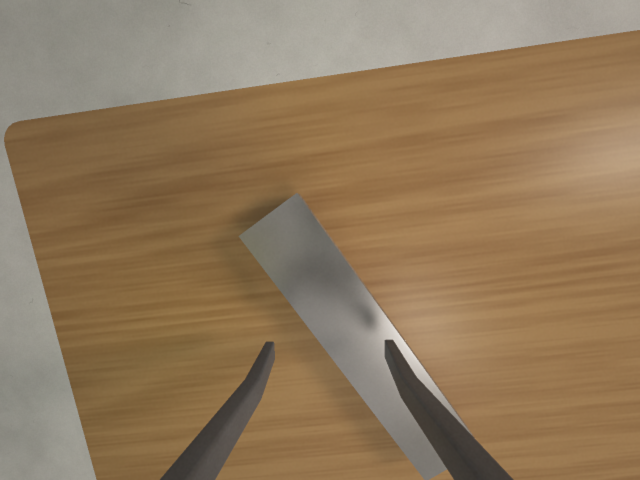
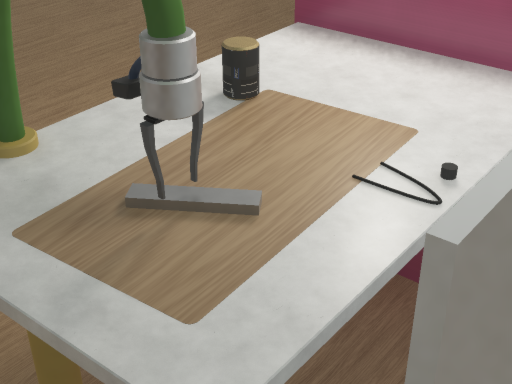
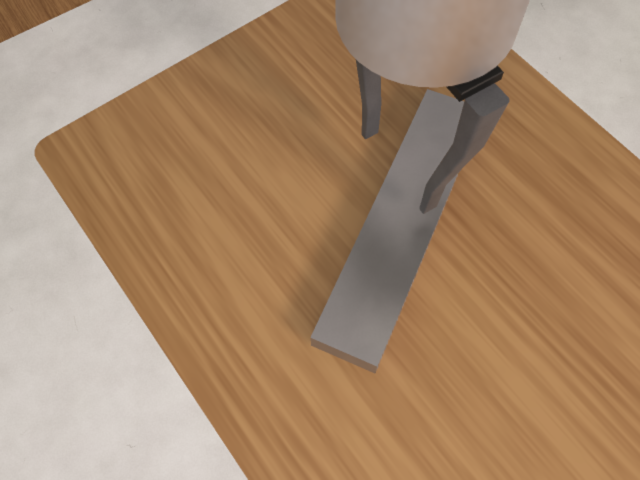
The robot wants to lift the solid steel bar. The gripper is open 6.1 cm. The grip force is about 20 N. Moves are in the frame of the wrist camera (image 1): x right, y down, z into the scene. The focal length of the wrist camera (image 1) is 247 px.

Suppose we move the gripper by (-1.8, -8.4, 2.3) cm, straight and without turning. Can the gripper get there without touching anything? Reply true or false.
false

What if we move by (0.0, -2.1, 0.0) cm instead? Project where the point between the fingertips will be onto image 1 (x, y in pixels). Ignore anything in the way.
(329, 311)

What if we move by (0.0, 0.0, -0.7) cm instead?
(329, 355)
